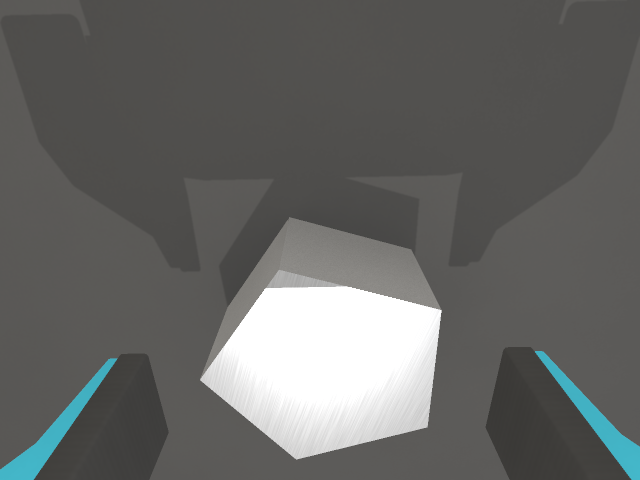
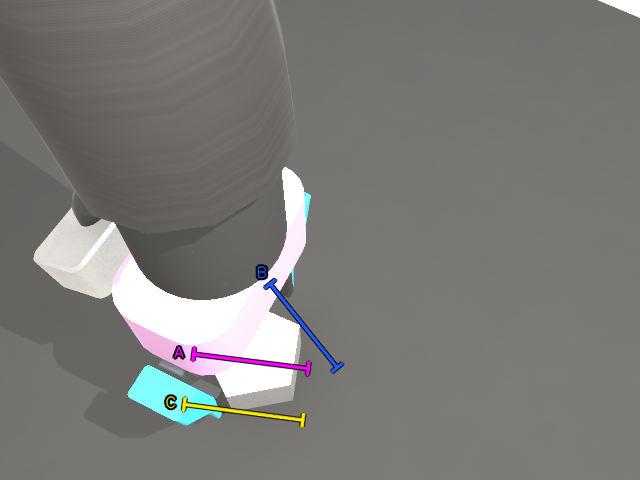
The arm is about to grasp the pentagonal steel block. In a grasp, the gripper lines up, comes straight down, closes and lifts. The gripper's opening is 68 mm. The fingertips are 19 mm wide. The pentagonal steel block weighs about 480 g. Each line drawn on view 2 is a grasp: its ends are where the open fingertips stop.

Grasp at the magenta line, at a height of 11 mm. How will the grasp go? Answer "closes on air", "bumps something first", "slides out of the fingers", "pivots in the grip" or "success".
success
